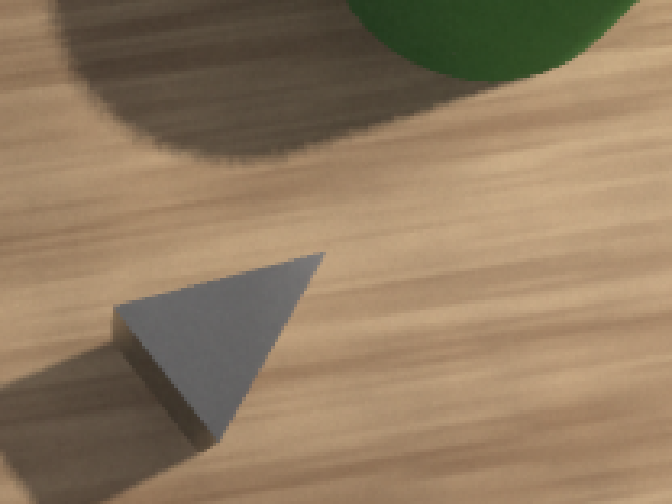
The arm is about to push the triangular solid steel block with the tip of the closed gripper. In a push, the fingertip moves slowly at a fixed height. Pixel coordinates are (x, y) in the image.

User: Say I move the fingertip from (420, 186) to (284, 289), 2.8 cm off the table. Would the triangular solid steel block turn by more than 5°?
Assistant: No
